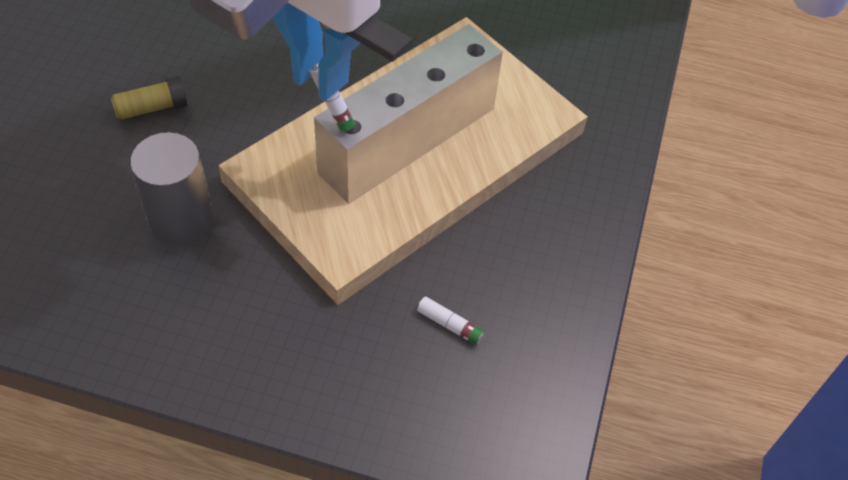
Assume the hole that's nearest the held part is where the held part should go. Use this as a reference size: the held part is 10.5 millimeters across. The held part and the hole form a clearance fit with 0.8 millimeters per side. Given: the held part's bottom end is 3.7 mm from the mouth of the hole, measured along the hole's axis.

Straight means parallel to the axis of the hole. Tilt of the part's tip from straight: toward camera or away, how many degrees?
Toward, 21°
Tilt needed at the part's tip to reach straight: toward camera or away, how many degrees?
Away, 21°
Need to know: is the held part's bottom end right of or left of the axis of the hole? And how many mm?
2.6 mm left
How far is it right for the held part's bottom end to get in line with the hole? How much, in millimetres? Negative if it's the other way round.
2.6
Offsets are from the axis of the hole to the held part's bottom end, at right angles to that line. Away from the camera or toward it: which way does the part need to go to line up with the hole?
away
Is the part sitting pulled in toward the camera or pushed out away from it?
Pulled in toward the camera, 2.9 mm.
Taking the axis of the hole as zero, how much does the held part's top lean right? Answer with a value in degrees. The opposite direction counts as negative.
-23
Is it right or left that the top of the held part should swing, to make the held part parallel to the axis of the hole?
right
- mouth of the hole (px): (351, 126)
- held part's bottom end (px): (347, 126)
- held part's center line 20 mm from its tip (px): (333, 99)
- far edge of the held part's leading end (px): (348, 122)
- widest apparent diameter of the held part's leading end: 16 px
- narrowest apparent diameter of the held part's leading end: 7 px
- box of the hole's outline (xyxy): [341, 119, 361, 134]
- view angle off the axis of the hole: 40 degrees
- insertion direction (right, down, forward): [-0.05, 0.56, 0.83]
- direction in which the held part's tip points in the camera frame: [0.37, 0.74, 0.56]
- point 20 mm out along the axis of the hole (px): (351, 105)
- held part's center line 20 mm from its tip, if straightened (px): (346, 104)
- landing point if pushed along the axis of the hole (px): (347, 130)
